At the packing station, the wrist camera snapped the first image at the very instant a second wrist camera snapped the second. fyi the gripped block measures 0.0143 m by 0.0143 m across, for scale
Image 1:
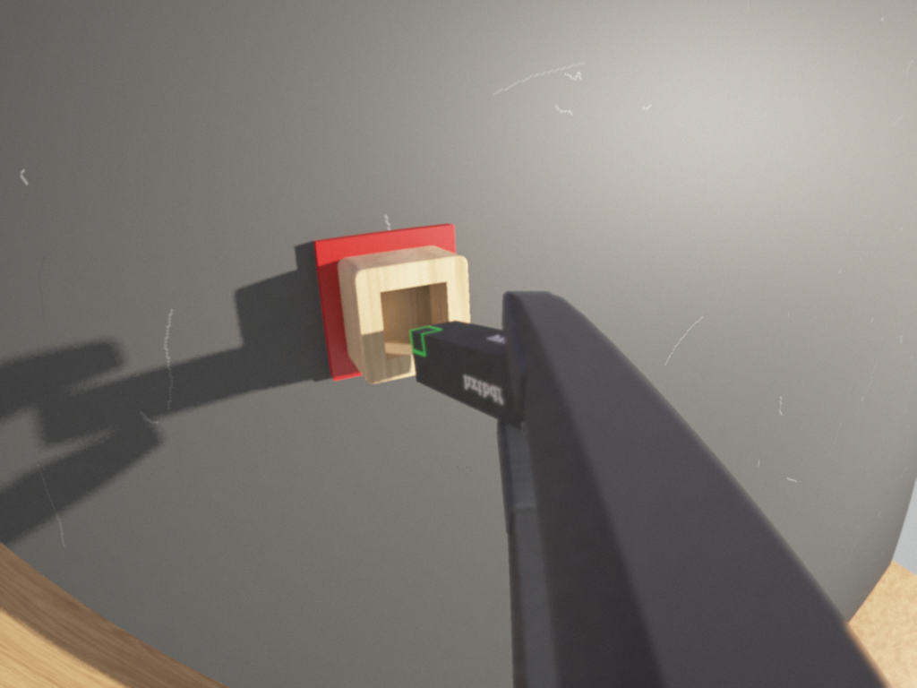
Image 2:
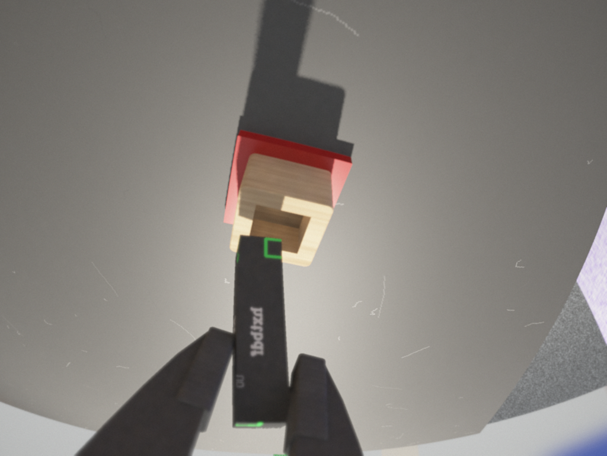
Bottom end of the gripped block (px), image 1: (435, 350)
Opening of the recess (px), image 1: (416, 320)
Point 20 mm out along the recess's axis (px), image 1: (444, 341)
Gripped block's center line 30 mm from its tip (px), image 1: (498, 370)
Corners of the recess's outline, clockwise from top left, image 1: (379, 291), (447, 281), (450, 346), (386, 360)
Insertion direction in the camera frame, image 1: [-0.41, -0.30, 0.86]
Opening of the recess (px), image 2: (277, 230)
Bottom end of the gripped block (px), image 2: (257, 248)
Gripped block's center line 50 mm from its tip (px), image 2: (259, 391)
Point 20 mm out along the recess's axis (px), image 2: (272, 272)
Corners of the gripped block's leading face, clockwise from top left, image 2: (239, 233), (281, 238), (273, 261), (235, 257)
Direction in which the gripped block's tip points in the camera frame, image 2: [-0.07, -0.78, 0.62]
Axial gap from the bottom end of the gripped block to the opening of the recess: 9.3 mm
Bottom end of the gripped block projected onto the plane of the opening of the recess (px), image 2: (260, 230)
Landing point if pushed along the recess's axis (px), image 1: (423, 340)
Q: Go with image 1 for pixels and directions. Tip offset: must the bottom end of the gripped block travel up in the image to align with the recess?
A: Yes
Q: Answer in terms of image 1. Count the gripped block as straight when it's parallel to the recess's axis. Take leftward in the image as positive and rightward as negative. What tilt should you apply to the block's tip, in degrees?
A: -6.3°
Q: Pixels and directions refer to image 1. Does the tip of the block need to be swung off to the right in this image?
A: Yes.
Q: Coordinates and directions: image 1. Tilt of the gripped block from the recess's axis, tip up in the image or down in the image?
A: Down
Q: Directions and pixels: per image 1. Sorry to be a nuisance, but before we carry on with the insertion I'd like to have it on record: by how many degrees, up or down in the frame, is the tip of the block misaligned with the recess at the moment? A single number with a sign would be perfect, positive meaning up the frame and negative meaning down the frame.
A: -8.5°
